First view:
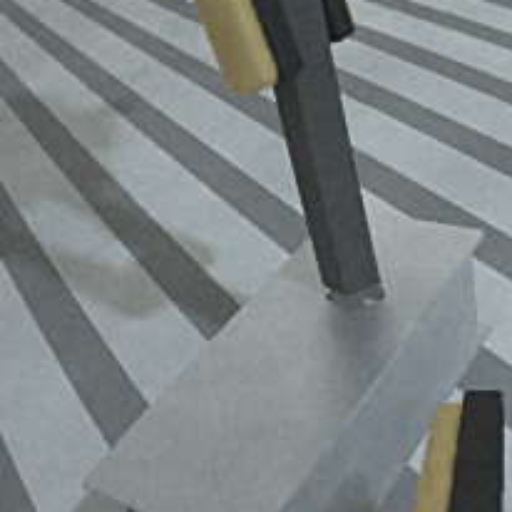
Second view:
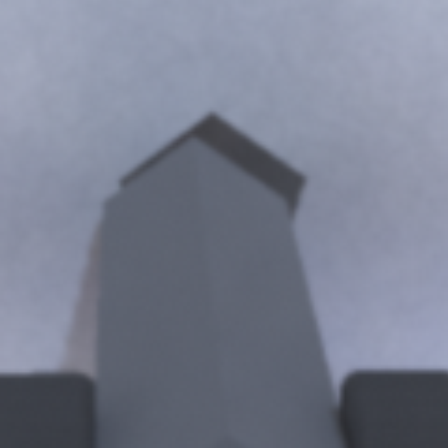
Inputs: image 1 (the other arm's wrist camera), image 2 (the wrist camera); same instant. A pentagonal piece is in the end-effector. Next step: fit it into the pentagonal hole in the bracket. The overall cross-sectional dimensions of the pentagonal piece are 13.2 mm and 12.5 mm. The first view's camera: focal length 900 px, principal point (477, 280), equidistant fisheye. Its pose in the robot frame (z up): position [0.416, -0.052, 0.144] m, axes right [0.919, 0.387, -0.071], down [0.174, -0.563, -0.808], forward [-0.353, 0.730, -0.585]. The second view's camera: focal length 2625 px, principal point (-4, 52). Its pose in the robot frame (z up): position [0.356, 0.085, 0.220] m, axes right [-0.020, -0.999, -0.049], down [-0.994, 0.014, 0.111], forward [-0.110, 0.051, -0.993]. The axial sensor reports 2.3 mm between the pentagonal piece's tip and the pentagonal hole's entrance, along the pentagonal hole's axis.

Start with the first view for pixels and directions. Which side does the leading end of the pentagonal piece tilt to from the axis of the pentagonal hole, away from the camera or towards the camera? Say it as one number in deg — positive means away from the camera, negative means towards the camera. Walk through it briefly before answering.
Leading end at (353, 278)
50 mm back along its center line: (304, 65)
If it were straight, that would be at (316, 65)
The difference has a component of 3.3 px away from the camera
At about 1.84 px/mm, that's 3.3 / 1.84 = 1.8 mm
Its rear end leans asin(1.8 / 50) = 2° that way, so its leading end points towards the camera
So: -2

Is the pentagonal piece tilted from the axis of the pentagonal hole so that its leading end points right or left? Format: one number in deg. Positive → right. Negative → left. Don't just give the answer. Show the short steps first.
Leading end at (353, 278)
50 mm back along its center line: (304, 65)
If it were straight, that would be at (316, 65)
The difference has a component of 12.3 px left
At about 5.22 px/mm, that's 12.3 / 5.22 = 2.4 mm
Its rear end leans asin(2.4 / 50) = 3° that way, so its leading end points right
So: 3

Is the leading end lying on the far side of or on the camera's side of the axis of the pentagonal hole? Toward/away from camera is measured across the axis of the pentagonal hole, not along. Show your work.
Leading end at (353, 278), pentagonal hole at (356, 291)
Gap along the axis ≈ 2.3 mm
Pushed straight in, it lands at (355, 287)
Its miss has a component of 4.8 px away from the camera
Scale that way ≈ 2.64 px/mm
Offset = 4.8 / 2.64 = 1.8 mm
So: Far side
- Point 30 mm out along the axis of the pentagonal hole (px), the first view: (334, 171)
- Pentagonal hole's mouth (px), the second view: (213, 209)
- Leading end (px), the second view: (194, 230)
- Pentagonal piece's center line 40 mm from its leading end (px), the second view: (211, 395)
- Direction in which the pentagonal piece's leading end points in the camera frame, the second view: [0.05, -0.17, 0.98]
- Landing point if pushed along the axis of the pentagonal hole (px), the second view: (193, 224)
